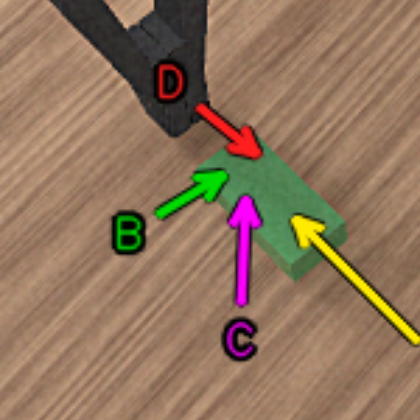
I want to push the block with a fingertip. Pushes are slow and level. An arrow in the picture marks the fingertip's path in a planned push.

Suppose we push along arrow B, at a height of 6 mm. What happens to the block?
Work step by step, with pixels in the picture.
The push goes from (160, 213) to (221, 175).
In the picture, it goes mostly right.
The center of mass is at (271, 203).
The push's line passes above the center of mass.
Pushing right, above the center of mass, turns it clockwise.
Answer: It slides, and turns clockwise by about 25° (seen from above).
